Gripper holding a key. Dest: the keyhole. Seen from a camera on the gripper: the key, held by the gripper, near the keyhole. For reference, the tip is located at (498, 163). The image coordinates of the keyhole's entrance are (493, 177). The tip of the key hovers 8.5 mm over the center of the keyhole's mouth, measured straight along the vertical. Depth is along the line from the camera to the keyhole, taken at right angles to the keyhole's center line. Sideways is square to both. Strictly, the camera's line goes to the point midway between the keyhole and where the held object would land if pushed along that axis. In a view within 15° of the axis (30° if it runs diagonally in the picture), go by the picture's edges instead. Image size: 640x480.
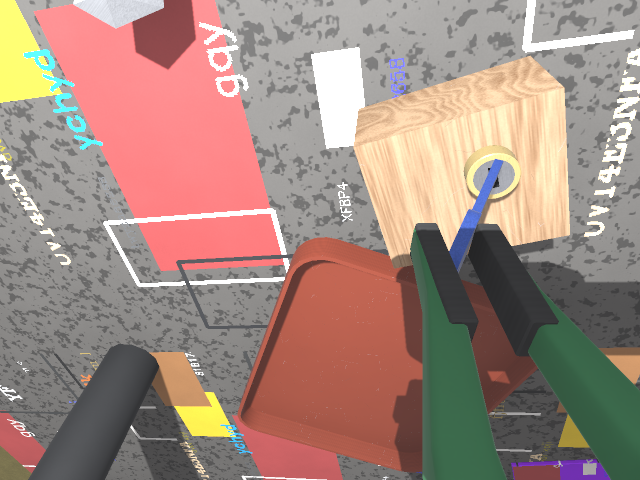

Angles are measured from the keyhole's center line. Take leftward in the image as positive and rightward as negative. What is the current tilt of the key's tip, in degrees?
-30°

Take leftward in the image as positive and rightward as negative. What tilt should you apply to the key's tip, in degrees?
30°

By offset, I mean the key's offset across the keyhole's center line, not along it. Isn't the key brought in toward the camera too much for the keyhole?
Yes

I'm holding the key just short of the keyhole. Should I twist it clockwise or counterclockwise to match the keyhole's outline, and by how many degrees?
Counterclockwise, 21 degrees.

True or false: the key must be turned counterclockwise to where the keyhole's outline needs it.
True

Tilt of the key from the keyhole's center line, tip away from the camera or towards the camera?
Towards

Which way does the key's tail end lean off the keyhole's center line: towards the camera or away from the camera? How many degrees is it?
Away, 4°
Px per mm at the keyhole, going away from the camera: 2.3
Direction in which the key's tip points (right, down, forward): [0.48, -0.74, 0.47]
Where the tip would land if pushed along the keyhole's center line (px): (493, 152)
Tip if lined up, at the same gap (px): (498, 189)
